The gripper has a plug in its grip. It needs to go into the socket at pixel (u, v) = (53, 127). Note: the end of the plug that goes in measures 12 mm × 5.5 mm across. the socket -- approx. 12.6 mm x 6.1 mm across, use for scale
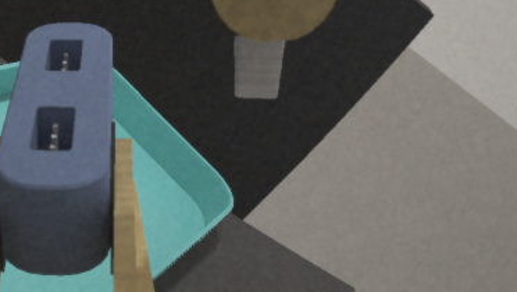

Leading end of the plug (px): (254, 70)
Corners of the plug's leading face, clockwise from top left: (234, 42), (272, 44), (277, 100), (234, 98)
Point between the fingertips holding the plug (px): (261, 14)
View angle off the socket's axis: 58 degrees
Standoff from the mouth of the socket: 12.9 mm
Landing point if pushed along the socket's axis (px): (248, 150)
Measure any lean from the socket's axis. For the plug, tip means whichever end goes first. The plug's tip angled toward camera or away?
away
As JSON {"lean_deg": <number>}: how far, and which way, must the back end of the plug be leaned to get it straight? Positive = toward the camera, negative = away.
{"lean_deg": -12}
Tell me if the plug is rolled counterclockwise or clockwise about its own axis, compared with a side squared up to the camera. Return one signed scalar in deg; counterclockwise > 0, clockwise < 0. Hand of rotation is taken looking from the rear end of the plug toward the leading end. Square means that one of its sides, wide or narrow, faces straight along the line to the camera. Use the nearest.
6
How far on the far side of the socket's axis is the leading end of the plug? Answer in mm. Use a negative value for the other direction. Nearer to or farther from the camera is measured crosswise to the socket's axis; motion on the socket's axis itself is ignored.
-5.5
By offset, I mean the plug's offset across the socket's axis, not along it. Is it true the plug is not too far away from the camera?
Yes
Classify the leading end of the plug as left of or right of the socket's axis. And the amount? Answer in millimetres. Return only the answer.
Right, 28.3 mm
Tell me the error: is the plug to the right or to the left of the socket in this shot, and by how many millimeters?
To the right, 28.3 millimeters
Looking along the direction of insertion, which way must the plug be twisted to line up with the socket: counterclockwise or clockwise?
counterclockwise
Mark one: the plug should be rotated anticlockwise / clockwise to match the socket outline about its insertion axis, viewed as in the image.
anticlockwise
